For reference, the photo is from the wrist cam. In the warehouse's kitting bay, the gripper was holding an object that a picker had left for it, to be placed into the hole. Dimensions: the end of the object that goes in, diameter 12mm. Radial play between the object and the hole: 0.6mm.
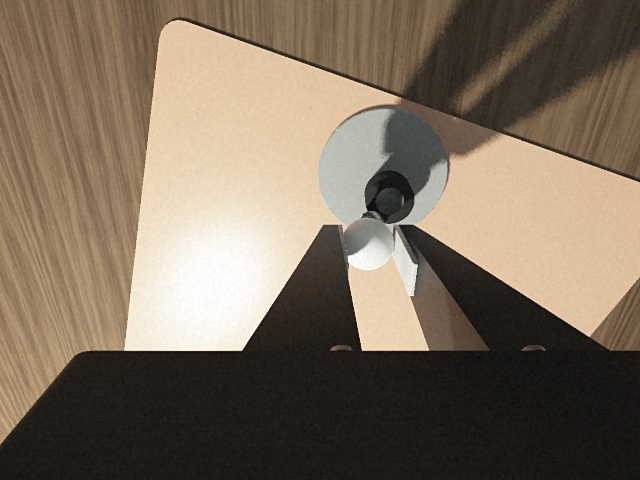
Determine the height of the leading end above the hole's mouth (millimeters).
3.3 mm
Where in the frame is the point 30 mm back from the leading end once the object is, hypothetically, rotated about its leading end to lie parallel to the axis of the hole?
(374, 249)
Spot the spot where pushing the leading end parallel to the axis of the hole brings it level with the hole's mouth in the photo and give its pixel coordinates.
(371, 219)
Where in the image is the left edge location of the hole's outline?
(375, 204)
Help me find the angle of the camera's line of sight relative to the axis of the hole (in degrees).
19°
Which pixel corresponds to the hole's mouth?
(389, 201)
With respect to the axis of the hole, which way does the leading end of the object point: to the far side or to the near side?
Far side
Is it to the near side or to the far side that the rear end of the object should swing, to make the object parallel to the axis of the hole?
Far side
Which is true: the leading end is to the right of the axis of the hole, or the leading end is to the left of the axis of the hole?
Left
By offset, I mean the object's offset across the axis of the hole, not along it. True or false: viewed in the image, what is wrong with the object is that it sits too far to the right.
False
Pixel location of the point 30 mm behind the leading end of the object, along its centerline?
(366, 248)
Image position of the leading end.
(371, 222)
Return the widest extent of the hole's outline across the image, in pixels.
29 px
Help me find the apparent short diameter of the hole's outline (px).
26 px
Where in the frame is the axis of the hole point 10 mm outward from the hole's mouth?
(391, 208)
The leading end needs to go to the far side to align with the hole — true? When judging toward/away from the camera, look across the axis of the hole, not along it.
No
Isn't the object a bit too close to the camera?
No
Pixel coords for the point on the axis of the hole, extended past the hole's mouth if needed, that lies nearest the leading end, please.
(390, 203)
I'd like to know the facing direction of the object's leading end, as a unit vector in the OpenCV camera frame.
[0.20, -0.40, 0.89]
